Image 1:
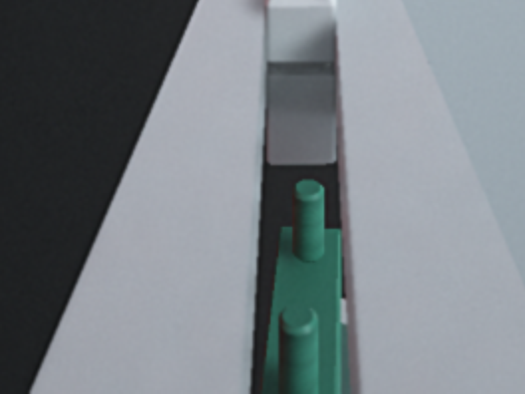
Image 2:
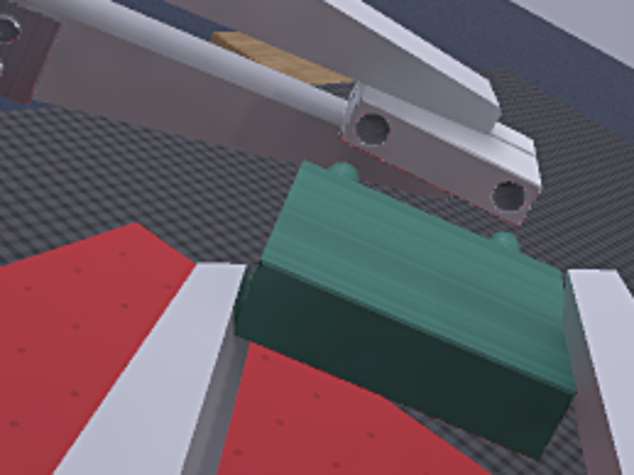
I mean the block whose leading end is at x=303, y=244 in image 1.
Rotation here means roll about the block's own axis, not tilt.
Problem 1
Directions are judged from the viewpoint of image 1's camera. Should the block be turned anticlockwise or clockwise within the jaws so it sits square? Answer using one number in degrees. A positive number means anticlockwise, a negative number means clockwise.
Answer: -22
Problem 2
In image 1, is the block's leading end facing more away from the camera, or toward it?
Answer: toward
